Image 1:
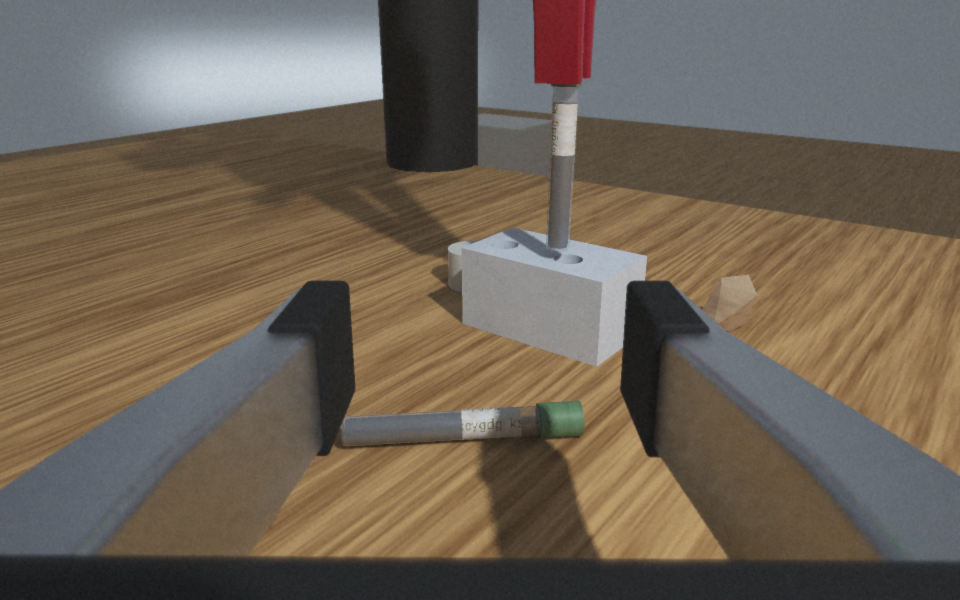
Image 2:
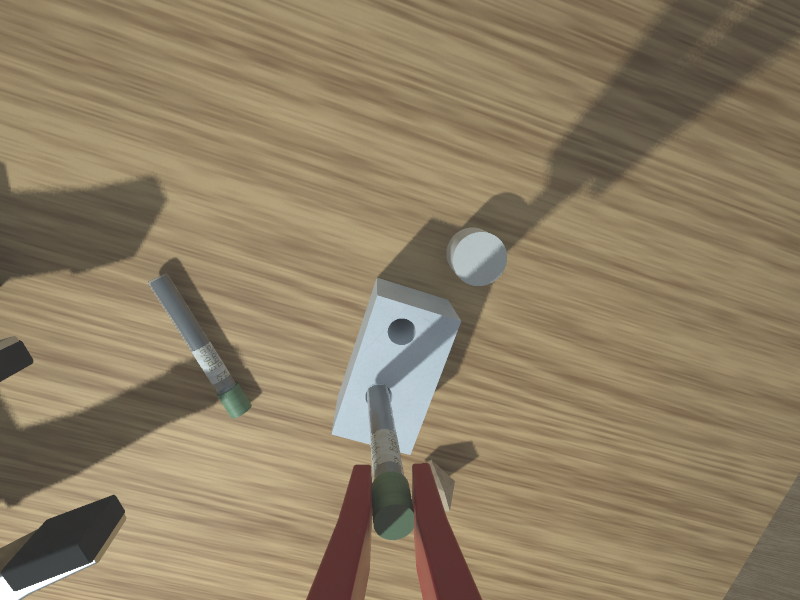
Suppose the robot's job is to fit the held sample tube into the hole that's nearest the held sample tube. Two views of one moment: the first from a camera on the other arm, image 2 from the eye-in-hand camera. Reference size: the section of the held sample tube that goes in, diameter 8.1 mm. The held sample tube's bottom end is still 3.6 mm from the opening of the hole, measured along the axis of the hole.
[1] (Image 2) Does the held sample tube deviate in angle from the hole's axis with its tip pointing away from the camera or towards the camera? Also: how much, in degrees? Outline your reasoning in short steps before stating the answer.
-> If it were straight, the held sample tube would be seen about 26° from end-on
It's seen about 27° from end-on
Its tail end leans 27 - 26 = 1° away from the camera, so its tip points towards the camera
Answer: 1° towards

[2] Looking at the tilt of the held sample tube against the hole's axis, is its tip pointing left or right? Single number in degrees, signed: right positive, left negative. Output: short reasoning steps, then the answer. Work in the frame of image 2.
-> Tip at (377, 391)
50 mm back along its center line: (388, 479)
If it were straight, that would be at (379, 479)
The difference has a component of 9.5 px right
At about 3.86 px/mm, that's 9.5 / 3.86 = 2.5 mm
Its tail end leans asin(2.5 / 50) = 3° that way, so its tip points left
Answer: -3

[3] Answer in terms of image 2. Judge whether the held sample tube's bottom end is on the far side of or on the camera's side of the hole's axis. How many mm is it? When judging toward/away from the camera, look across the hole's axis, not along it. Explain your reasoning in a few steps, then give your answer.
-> Image 2: tip at (377, 391), hole at (378, 396)
Image 1: tip at (557, 248), hole at (568, 259)
Let g be the gap along the axis, d the offset away from image 2's camera, and s the offset to the right in image 2
s ≈ -0.4 mm
In image 2 it looks -1.8 mm out along the axis: 0.45 g + 0.89 d = -1.8
In image 1 it looks 3.5 mm out along the axis: 0.94 g - 0.07 d + 0.32 s = 3.5
Solving: g = 3.6 mm, d = -3.8 mm
Answer: 3.8 mm to the camera's side
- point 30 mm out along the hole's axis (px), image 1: (572, 172)
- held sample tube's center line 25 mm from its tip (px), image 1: (561, 175)
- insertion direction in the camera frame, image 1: [0.01, 0.92, 0.38]
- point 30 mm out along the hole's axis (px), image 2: (380, 441)
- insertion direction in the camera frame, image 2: [-0.06, -0.26, 0.96]
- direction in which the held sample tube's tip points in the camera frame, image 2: [-0.11, -0.26, 0.96]
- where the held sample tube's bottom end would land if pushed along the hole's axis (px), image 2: (377, 387)
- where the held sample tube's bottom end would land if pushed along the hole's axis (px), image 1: (557, 258)

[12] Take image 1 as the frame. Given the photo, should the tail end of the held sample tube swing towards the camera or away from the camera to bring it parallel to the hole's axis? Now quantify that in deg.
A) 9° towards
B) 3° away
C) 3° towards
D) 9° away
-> C

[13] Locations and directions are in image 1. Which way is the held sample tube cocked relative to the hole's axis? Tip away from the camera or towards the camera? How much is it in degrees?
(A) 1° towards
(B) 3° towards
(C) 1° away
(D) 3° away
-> B
